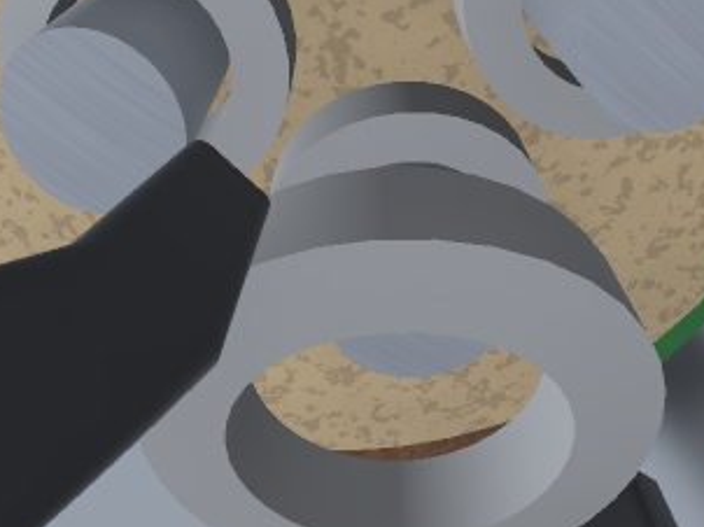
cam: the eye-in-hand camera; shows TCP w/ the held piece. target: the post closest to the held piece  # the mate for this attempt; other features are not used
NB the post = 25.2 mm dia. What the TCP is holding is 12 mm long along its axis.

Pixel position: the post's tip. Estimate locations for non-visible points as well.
(419, 319)

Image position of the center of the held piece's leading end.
(397, 370)

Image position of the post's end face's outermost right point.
(510, 307)

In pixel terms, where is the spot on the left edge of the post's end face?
(328, 327)

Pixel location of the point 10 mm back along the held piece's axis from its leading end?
(400, 444)

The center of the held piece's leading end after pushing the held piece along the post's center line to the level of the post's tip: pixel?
(386, 245)

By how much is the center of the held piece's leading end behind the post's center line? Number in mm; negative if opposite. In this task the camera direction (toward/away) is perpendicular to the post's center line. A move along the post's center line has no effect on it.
-13.6

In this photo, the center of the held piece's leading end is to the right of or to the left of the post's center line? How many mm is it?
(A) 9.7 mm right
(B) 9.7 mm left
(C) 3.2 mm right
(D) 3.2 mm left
D

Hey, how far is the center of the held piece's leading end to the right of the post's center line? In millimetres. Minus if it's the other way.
-3.2

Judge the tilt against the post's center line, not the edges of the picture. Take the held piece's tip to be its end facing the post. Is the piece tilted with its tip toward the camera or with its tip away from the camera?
It's tilted 6° with its tip away from the camera.

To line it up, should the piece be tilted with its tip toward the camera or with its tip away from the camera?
Tilt it 6° with its tip toward the camera.

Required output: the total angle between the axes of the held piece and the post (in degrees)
6 deg
